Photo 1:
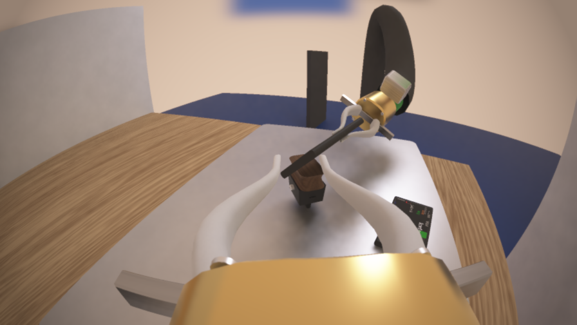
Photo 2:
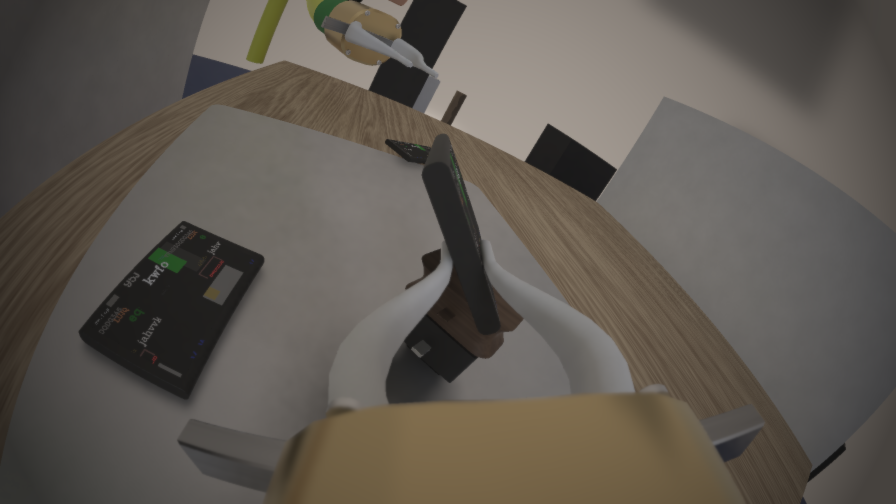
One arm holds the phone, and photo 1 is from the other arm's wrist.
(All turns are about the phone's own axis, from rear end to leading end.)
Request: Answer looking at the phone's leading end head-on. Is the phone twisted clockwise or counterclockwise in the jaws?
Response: clockwise
